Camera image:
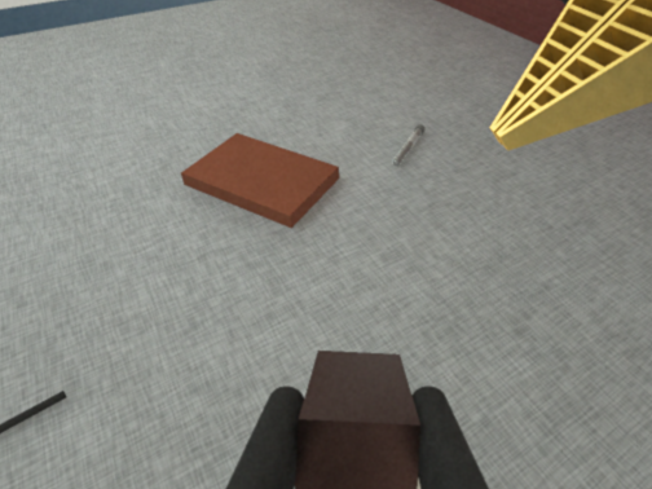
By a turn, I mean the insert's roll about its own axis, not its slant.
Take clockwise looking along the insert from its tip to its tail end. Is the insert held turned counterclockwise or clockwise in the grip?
Counterclockwise
